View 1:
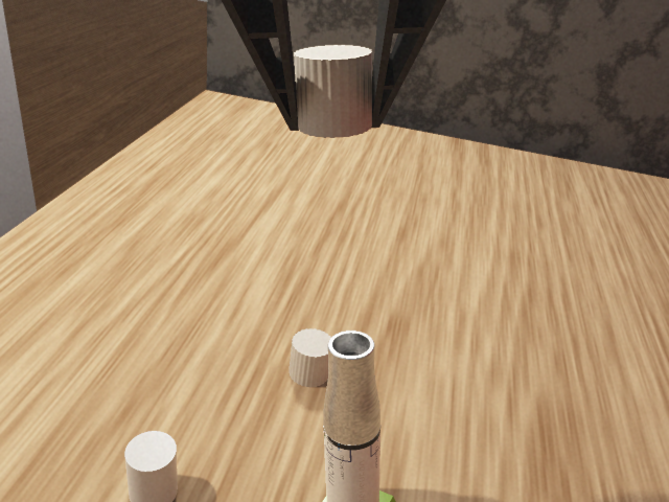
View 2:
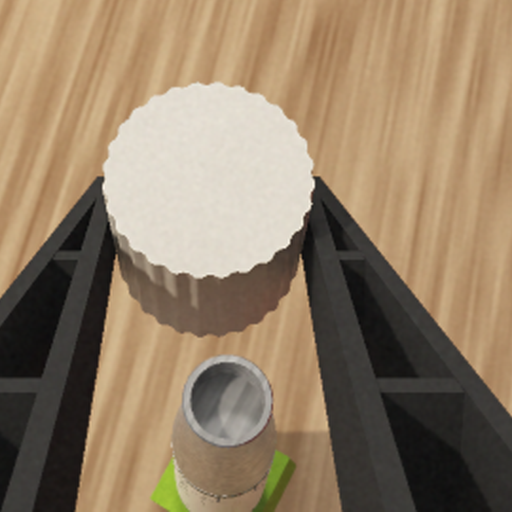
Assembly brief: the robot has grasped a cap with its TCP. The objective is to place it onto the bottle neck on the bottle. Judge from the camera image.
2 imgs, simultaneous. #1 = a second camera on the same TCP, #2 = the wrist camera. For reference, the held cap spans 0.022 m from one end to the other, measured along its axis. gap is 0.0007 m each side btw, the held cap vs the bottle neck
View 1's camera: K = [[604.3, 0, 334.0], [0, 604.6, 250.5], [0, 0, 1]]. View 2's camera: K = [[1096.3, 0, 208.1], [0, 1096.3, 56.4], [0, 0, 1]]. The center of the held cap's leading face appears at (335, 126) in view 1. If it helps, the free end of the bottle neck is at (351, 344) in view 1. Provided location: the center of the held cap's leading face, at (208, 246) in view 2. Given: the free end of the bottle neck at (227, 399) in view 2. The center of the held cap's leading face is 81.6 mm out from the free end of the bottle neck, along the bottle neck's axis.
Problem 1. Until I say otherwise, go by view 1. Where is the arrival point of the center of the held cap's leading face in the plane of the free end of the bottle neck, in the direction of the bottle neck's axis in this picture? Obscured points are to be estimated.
(339, 344)
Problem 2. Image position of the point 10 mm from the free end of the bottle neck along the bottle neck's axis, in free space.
(350, 321)
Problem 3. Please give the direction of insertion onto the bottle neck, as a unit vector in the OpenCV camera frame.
[0.02, 0.88, 0.47]
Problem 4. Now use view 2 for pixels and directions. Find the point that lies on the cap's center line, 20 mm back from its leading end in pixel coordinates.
(208, 182)
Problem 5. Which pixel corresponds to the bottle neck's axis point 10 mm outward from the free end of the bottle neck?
(228, 386)
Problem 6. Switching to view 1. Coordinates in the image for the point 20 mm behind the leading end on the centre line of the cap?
(333, 58)
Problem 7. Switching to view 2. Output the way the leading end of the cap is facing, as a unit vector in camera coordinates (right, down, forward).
[0.00, 0.50, 0.87]
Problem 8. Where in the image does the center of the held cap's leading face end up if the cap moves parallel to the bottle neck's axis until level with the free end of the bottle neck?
(205, 399)
